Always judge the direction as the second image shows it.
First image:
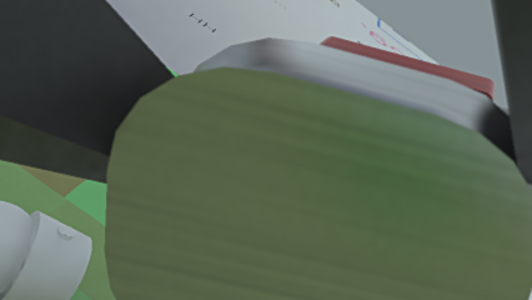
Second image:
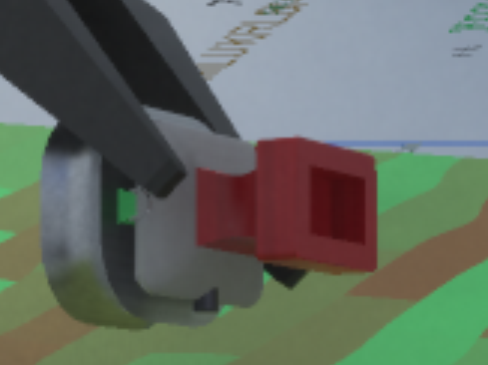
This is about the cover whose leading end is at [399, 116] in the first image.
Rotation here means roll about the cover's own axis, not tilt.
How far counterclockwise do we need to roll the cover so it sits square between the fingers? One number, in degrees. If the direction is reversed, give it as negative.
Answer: -16
